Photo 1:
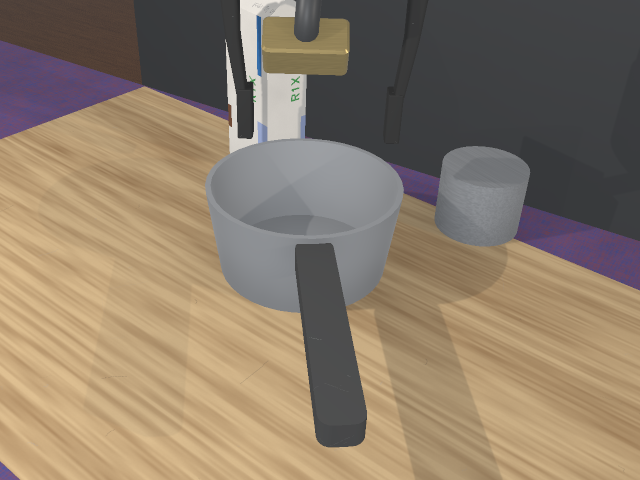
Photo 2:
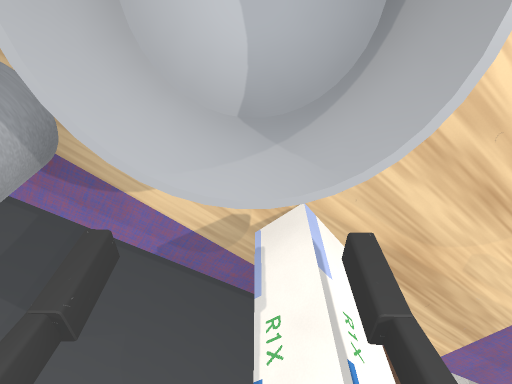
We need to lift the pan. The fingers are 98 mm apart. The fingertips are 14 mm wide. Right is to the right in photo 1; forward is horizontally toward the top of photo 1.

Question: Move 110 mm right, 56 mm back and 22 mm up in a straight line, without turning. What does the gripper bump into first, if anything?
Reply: The pan
